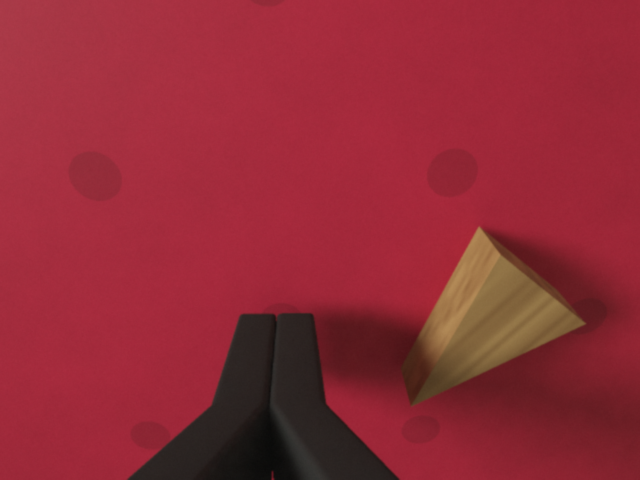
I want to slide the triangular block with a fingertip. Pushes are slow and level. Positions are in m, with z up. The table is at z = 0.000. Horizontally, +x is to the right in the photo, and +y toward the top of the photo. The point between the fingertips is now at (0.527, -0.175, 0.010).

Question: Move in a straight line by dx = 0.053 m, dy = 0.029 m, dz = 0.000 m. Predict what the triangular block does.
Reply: It slides, and turns clockwise by about 20° (seen from above).

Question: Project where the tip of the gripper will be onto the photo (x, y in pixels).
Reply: (499, 249)

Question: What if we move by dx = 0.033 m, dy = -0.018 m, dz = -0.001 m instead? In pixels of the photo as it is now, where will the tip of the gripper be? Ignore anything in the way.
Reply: (399, 396)

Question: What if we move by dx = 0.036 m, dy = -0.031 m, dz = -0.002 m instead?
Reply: (406, 430)

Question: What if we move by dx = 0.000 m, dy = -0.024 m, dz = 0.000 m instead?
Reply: (281, 420)

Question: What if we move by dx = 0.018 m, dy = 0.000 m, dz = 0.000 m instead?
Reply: (346, 349)
